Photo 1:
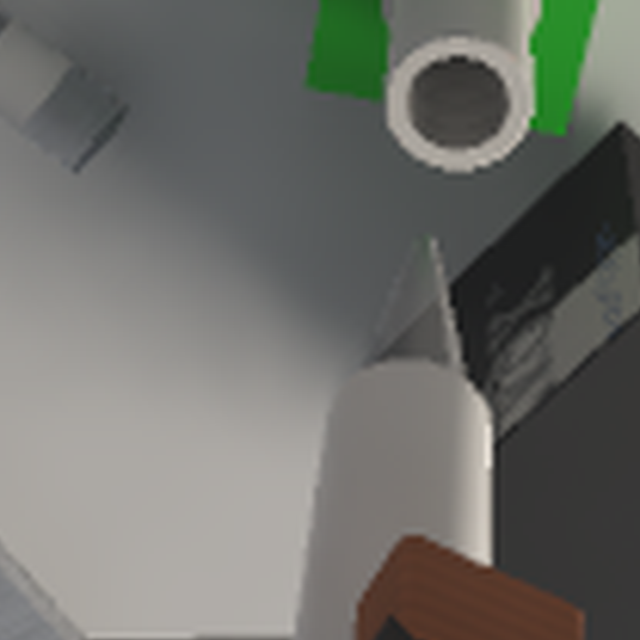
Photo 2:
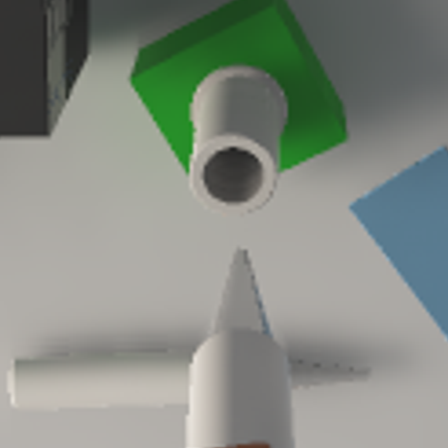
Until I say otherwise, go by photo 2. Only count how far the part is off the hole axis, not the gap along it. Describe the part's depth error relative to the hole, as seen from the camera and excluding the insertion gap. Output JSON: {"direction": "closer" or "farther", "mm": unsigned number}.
{"direction": "closer", "mm": 2}
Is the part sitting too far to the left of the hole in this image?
No
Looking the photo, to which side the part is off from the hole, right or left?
Right
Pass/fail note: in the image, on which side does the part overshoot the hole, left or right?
Right
